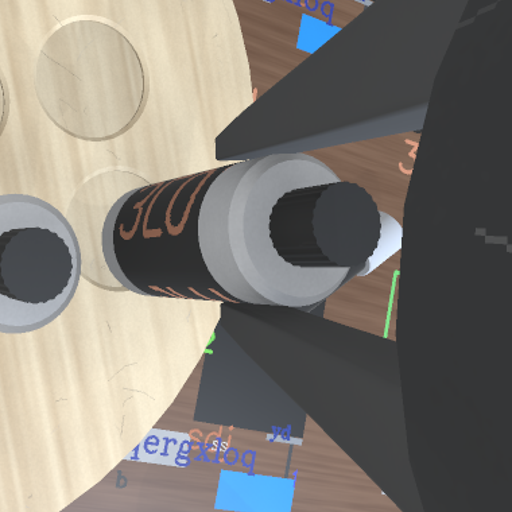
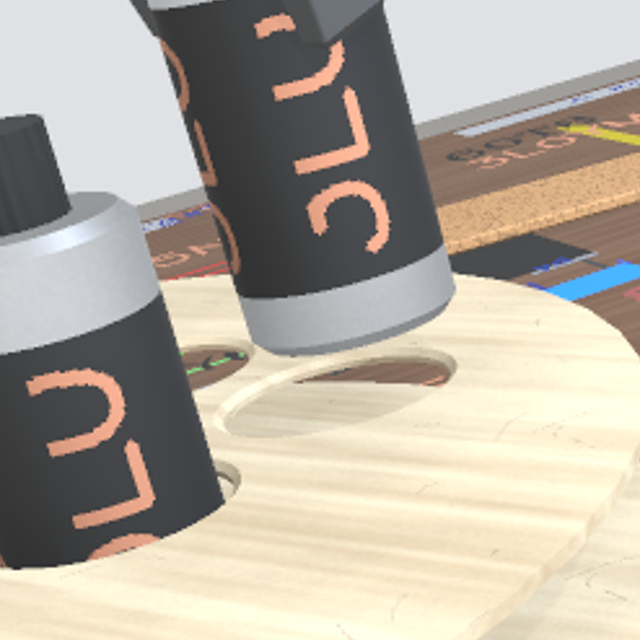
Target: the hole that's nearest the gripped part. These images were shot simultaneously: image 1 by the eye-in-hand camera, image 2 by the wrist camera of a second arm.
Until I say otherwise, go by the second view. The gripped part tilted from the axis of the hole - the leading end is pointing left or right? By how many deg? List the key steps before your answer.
Leading end at (357, 325)
30 mm back along its center line: (301, 128)
If it were straight, that would be at (306, 128)
The difference has a component of 4.4 px left
At about 6.88 px/mm, that's 4.4 / 6.88 = 0.6 mm
Its rear end leans asin(0.6 / 30) = 1° that way, so its leading end points right
=> Right, 1°

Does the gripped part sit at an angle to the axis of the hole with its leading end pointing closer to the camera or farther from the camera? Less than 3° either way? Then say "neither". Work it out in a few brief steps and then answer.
Leading end at (357, 325)
30 mm back along its center line: (301, 128)
If it were straight, that would be at (306, 128)
The difference has a component of 1.3 px farther from the camera
At about 1.19 px/mm, that's 1.3 / 1.19 = 1.1 mm
Its rear end leans asin(1.1 / 30) = 2° that way, so its leading end points closer to the camera
=> neither

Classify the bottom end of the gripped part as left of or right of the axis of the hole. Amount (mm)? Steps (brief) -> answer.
Leading end at (357, 325), hole at (335, 390)
Gap along the axis ≈ 9.4 mm
Pushed straight in, it lands at (372, 383)
Its miss has a component of 37.5 px right
Scale that way ≈ 6.5 px/mm
Offset = 37.5 / 6.5 = 5.8 mm
=> Right, 5.8 mm
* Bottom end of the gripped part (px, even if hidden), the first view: (148, 241)
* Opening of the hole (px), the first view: (120, 228)
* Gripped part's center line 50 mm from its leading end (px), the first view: (258, 231)
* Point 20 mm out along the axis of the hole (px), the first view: (153, 227)
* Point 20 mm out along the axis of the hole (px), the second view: (301, 264)
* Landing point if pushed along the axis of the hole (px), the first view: (133, 241)
